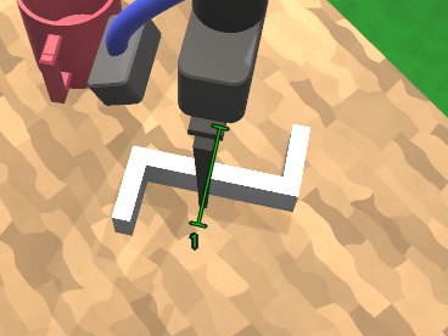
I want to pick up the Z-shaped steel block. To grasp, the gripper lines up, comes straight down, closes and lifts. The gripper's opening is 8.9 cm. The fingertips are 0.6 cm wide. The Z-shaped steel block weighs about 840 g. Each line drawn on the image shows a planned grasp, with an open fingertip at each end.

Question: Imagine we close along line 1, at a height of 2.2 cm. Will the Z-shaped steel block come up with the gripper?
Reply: Yes
